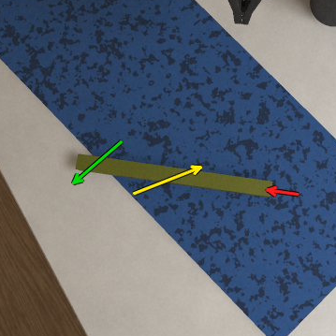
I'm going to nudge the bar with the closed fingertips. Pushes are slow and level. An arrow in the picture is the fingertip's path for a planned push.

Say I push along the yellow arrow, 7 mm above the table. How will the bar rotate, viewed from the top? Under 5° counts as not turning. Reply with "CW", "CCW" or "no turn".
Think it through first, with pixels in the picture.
The push goes from (134, 193) to (200, 167).
In the picture, it goes mostly right.
The center of mass is at (174, 175).
The push's line passes through the center of mass.
Pushing right, through the center of mass, slides it with almost no turn.
Answer: no turn
